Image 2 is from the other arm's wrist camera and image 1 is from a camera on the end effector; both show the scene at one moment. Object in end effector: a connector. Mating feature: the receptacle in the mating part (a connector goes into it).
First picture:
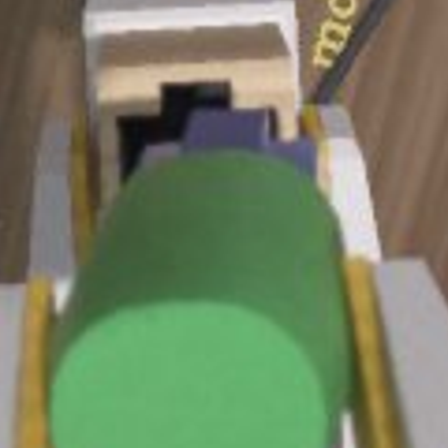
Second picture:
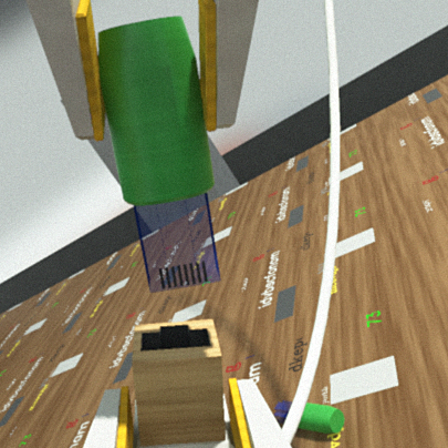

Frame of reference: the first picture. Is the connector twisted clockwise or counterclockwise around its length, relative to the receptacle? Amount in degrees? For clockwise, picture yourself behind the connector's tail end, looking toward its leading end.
Counterclockwise, 1°
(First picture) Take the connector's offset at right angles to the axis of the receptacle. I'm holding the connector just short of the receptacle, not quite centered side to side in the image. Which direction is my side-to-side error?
Rightward.
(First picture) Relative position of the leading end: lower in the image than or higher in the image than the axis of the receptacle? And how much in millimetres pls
Higher, 0.3 mm
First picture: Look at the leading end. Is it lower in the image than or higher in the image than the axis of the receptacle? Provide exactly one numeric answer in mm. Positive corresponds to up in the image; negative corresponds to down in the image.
+0.3
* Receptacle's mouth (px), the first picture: [198, 156]
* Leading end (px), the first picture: [235, 189]
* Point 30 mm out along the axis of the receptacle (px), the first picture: [209, 281]
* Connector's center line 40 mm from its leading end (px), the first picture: [187, 418]
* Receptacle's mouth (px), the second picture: [175, 339]
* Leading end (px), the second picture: [184, 280]
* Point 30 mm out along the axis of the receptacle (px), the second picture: [161, 166]
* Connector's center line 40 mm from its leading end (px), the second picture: [140, 28]
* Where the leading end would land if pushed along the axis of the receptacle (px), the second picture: [188, 337]
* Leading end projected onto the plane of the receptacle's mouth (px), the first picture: [230, 152]
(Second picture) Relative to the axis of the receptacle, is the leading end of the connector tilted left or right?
Right
